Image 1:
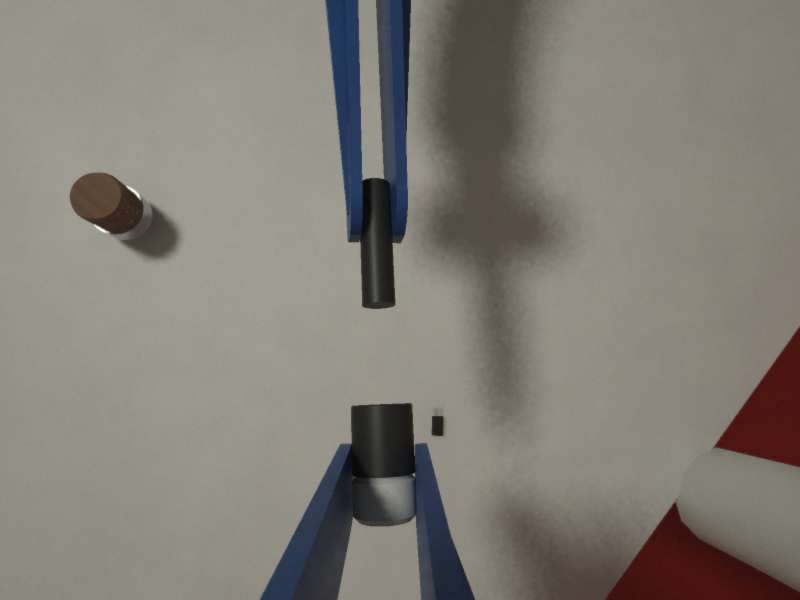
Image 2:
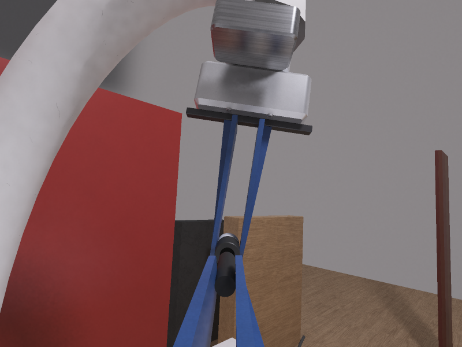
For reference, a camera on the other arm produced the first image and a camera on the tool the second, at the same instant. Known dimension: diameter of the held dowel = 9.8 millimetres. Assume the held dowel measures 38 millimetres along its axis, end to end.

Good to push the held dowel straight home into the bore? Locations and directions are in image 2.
No. Shift the held dowel 5.6 mm away from the camera. Then guide it straight in.
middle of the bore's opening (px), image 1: (381, 404)
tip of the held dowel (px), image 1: (378, 305)
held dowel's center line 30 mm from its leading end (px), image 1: (375, 209)
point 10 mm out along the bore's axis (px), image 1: (380, 369)
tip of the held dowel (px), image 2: (226, 260)
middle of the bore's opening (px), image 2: (227, 255)
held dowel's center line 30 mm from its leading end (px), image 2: (225, 279)
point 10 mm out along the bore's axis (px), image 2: (226, 259)
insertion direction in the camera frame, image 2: [0.01, 0.00, 1.00]
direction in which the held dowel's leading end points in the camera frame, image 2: [0.01, 0.00, 1.00]
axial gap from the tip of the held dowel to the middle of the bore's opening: 28.3 mm
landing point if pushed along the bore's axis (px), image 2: (227, 247)
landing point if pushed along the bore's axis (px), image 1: (382, 404)
